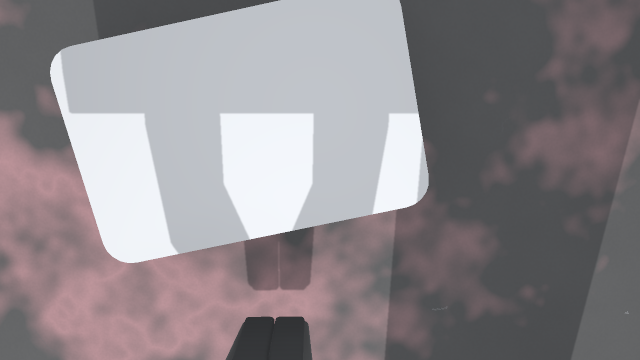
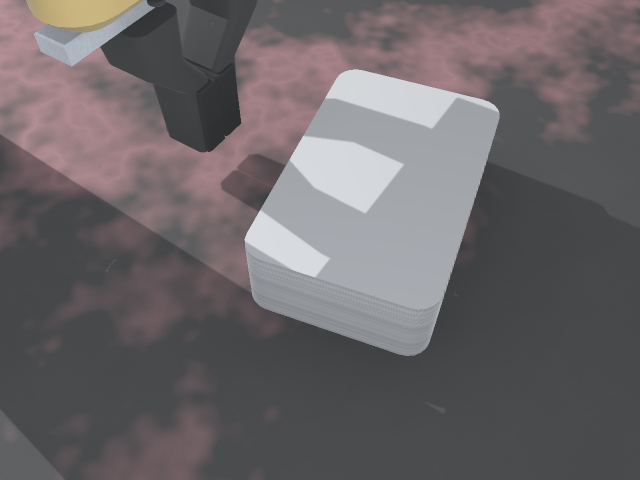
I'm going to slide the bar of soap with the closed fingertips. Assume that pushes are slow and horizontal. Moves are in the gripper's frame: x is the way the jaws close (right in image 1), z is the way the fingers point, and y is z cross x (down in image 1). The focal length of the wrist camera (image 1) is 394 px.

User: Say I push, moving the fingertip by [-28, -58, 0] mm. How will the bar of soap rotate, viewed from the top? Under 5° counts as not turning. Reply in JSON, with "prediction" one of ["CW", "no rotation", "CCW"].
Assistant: {"prediction": "CW"}

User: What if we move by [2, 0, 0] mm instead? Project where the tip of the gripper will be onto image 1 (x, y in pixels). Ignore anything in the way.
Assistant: [281, 345]
